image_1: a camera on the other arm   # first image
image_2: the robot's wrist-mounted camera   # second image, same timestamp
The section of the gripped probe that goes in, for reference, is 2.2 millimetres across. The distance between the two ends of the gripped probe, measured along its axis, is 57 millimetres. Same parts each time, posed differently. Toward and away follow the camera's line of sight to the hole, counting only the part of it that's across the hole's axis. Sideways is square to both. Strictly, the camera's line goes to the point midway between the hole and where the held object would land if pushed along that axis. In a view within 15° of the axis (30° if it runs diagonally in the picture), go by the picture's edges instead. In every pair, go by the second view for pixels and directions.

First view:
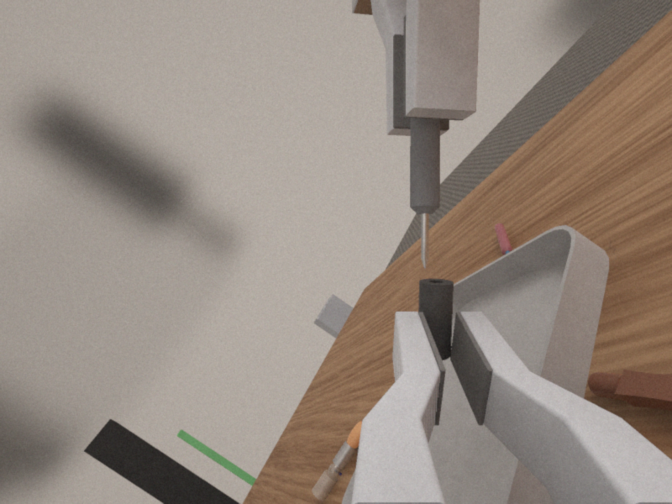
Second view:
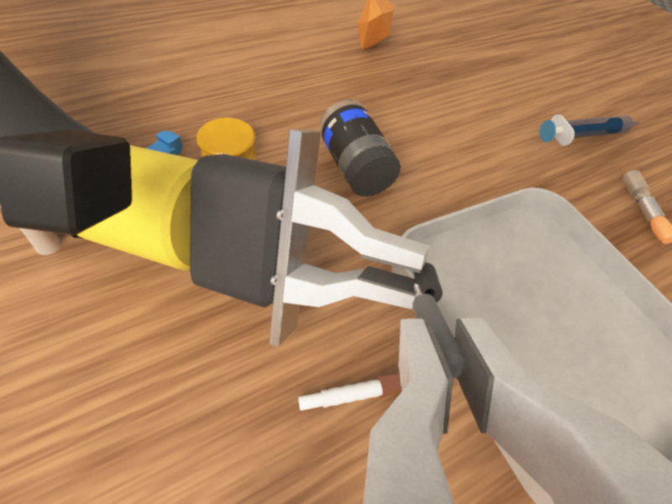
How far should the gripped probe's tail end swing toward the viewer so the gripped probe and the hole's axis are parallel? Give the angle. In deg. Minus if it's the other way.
2.6

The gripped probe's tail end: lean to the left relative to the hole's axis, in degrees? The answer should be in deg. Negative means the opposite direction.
-6.1

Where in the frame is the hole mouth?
x=430, y=293

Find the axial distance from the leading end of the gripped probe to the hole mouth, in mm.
5.5 mm

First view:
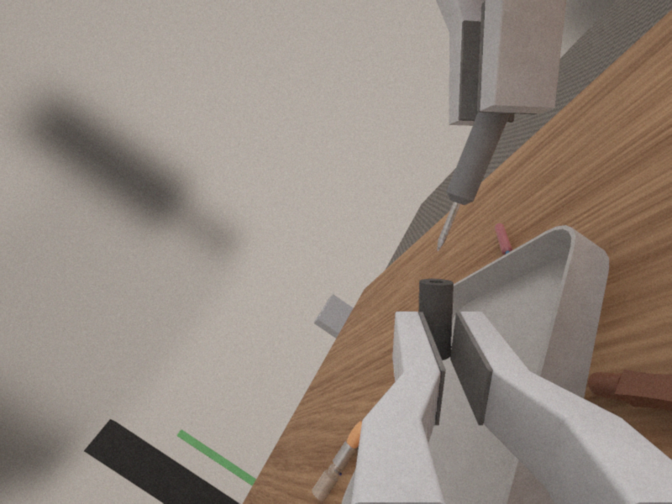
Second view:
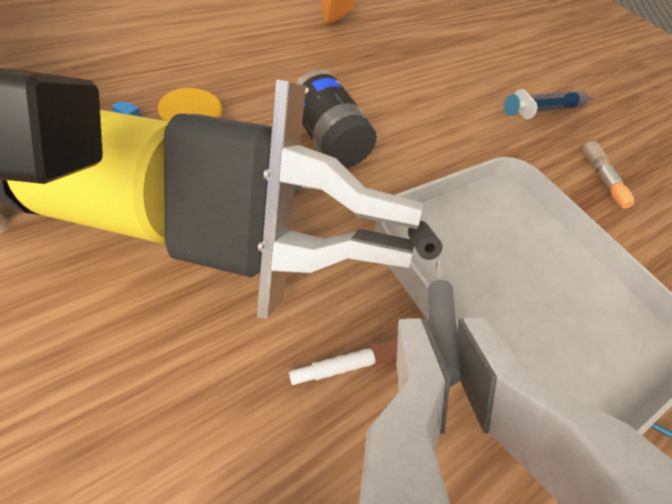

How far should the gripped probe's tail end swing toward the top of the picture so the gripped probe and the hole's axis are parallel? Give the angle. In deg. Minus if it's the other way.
17.2

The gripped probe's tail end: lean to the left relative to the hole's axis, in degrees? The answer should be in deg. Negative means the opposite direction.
9.5

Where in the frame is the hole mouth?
x=429, y=248

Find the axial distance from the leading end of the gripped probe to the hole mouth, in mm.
9.6 mm

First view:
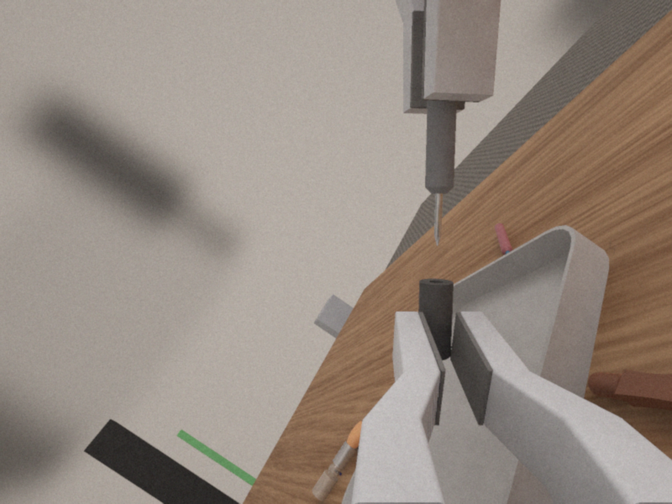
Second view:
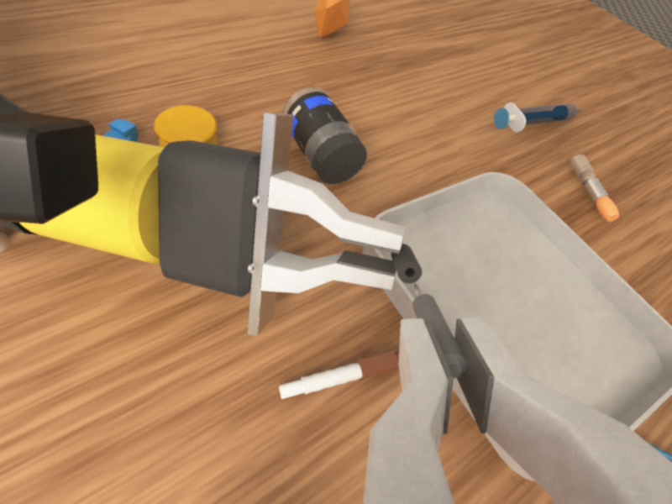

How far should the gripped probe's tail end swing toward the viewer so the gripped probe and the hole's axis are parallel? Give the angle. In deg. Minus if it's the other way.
0.0

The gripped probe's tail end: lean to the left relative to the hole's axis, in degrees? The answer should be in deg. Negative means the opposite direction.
0.0

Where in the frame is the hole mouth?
x=410, y=272

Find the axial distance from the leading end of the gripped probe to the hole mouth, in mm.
11.4 mm

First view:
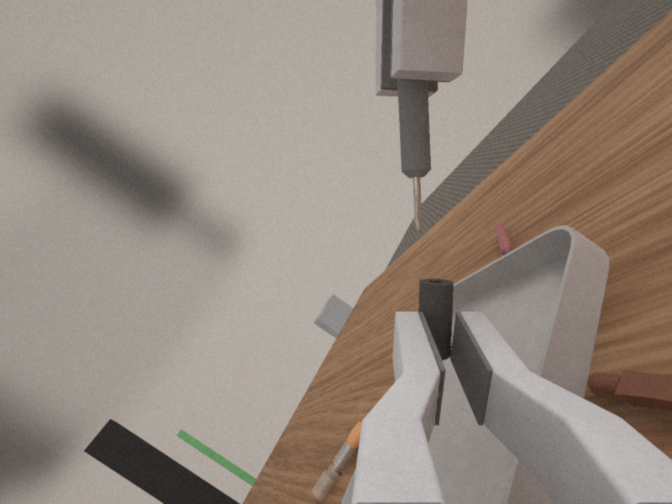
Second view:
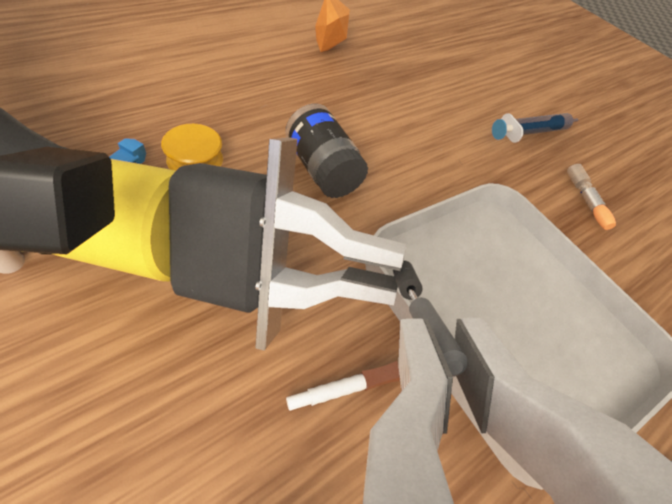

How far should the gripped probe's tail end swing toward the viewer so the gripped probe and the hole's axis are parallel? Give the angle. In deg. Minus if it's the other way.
-2.0

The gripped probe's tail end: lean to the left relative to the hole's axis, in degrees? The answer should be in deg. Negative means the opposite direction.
-3.4

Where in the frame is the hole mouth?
x=411, y=289

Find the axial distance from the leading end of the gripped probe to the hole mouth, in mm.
16.1 mm
